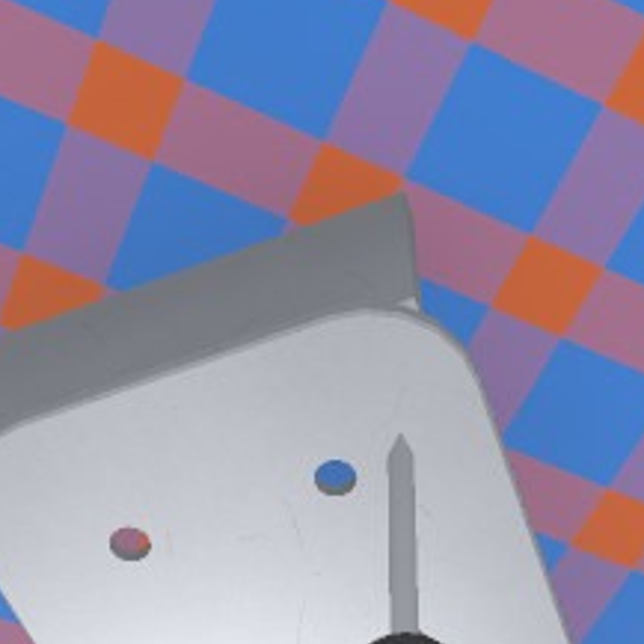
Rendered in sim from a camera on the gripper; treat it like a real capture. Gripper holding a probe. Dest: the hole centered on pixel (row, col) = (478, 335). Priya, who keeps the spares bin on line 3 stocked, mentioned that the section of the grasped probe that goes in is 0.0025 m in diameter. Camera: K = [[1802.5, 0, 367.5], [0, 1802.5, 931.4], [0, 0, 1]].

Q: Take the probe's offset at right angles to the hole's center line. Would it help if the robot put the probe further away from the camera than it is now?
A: Yes
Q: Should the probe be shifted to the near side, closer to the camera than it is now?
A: No
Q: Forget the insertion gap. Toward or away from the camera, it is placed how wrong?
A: Too much toward the camera
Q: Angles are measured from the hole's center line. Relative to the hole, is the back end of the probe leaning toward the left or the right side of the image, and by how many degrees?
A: Toward the left side, 2 degrees
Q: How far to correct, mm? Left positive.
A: 7 mm
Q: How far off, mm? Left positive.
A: -7 mm
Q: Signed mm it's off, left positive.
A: -7 mm
